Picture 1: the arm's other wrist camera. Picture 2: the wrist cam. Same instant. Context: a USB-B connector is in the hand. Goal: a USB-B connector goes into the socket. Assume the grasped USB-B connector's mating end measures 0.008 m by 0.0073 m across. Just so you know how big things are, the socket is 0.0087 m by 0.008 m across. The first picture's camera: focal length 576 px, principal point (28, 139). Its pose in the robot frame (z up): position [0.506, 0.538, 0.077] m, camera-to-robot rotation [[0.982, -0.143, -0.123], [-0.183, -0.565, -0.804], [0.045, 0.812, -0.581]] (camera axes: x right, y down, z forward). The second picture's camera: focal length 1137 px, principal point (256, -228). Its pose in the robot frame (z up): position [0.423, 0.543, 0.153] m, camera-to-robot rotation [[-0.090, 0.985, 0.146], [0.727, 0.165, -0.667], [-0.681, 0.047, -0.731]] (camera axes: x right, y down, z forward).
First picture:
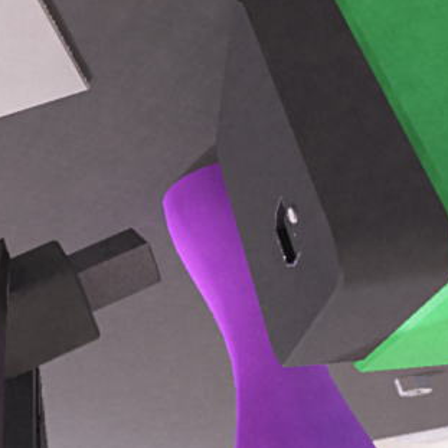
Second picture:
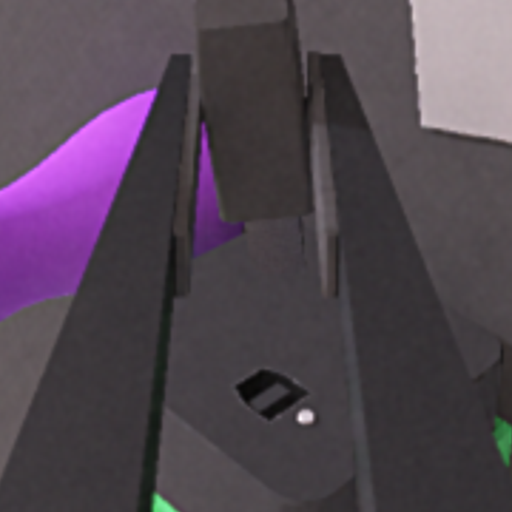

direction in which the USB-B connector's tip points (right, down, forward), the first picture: [0.92, -0.38, 0.08]
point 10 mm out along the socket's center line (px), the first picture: (218, 243)
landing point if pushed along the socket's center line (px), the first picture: (285, 238)
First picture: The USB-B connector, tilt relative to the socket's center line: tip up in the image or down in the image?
up
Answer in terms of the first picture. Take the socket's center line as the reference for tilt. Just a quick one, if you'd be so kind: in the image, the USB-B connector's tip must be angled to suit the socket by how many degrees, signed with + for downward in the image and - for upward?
+16°
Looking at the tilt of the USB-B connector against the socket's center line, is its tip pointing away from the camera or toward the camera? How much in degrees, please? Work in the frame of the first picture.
away, 8 deg
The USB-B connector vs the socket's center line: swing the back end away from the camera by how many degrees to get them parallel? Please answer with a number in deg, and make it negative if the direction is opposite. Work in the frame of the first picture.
8
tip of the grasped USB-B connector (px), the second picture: (278, 251)
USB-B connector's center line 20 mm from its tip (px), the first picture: (31, 306)
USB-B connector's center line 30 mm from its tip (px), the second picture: (252, 73)
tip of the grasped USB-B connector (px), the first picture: (147, 254)
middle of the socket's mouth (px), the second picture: (269, 392)
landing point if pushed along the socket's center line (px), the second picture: (264, 389)
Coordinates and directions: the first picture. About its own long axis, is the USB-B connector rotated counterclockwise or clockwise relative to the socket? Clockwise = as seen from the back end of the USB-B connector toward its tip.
counterclockwise
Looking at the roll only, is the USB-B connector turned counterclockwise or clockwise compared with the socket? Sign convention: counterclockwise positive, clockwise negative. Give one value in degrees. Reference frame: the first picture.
43
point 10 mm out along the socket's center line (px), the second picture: (275, 326)
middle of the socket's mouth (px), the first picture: (285, 235)
